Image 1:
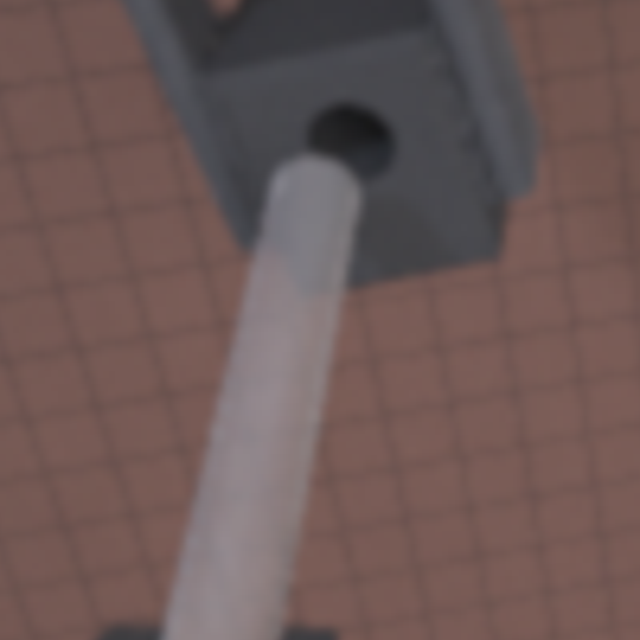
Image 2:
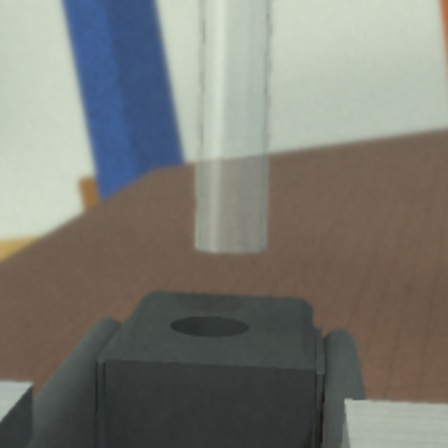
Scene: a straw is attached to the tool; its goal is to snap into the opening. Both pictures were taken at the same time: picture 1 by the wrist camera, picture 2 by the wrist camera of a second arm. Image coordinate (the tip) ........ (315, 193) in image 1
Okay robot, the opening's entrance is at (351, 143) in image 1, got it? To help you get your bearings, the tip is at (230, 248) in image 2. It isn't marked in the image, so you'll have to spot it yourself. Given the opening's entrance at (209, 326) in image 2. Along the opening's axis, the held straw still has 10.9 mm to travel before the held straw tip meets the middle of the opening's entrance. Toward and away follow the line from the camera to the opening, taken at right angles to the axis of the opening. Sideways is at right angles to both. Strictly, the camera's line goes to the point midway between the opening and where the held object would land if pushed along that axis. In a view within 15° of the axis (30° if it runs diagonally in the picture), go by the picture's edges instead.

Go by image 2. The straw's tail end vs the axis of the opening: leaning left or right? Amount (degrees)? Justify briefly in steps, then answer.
Tip at (230, 248)
20 mm back along its center line: (234, 95)
If it were straight, that would be at (235, 95)
The difference has a component of 1.4 px left
At about 7.75 px/mm, that's 1.4 / 7.75 = 0.2 mm
Its tail end leans asin(0.2 / 20) = 1° that way, so its tip points right
Answer: Left, 1°
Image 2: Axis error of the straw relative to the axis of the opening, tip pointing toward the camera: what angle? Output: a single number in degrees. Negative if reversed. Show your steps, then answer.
If it were straight, the straw would be seen about 79° from end-on
It's seen about 82° from end-on
Its tail end leans 82 - 79 = 3° away from the camera, so its tip points toward the camera
Answer: +3
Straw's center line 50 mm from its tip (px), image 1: (251, 498)
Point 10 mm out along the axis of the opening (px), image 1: (339, 187)
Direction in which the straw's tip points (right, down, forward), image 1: [-0.04, -0.67, 0.74]
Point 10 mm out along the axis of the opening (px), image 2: (211, 253)
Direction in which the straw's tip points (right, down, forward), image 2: [-0.02, 0.99, 0.14]
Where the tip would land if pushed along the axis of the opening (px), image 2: (228, 327)
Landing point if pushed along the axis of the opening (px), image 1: (330, 145)
